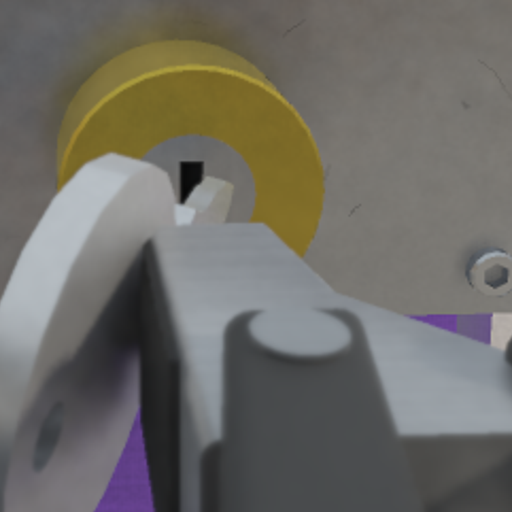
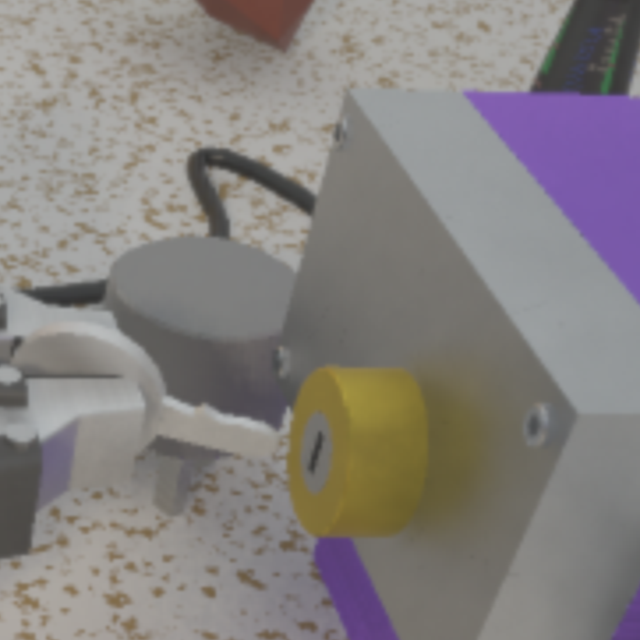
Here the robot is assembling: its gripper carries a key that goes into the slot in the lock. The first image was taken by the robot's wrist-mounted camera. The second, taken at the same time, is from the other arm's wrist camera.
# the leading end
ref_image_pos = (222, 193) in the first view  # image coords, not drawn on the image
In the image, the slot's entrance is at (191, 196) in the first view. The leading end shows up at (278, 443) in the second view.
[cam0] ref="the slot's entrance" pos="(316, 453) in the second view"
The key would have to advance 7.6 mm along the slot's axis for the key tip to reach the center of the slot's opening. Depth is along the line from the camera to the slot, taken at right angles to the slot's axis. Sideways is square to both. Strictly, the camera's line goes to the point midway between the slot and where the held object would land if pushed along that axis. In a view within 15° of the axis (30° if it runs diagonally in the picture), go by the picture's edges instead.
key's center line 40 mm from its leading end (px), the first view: (23, 430)
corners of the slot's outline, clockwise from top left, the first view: (179, 161), (203, 160), (202, 230), (179, 231)
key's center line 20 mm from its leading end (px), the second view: (155, 412)
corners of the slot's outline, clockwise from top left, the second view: (320, 429), (324, 438), (312, 476), (308, 467)
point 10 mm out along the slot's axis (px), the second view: (256, 453)
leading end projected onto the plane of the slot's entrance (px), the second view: (324, 443)
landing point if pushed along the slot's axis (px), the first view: (209, 166)

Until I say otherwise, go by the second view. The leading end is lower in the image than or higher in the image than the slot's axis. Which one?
higher

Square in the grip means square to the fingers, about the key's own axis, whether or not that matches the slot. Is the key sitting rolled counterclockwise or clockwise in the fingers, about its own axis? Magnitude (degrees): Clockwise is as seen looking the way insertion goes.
clockwise, 8°

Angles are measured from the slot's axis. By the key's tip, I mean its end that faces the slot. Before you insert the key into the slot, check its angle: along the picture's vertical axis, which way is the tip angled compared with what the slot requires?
Down

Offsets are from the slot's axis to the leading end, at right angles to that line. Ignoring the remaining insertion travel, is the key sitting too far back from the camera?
No.

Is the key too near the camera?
Yes

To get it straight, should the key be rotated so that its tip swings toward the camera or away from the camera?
Away from the camera

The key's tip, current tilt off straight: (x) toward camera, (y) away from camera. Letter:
x

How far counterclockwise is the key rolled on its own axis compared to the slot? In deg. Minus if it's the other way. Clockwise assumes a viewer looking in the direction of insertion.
-9

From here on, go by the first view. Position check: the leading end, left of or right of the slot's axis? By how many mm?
right, 3 mm
